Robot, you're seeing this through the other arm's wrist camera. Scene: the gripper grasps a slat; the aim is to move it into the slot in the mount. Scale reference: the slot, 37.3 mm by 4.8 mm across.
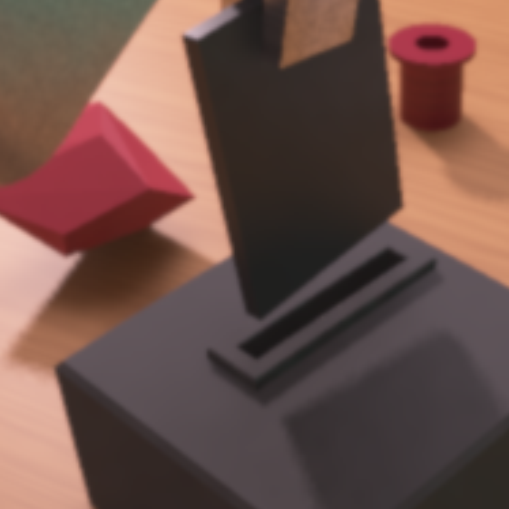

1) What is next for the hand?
Tilt the slat's back end 5.6° right, pivoting on its lower end. Move the slat 0.7 mm left and 0.9 mm closer to the camera. Then push it straight in.
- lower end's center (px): (327,259)
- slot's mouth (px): (325,300)
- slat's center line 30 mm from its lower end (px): (303,112)
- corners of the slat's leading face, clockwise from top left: (246,314), (389,202), (404,208), (260,322)
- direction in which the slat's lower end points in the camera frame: [0.09, 0.64, 0.77]
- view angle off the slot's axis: 50.7°
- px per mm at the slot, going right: 5.7
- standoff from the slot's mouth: 8.3 mm
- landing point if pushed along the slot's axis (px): (329,296)
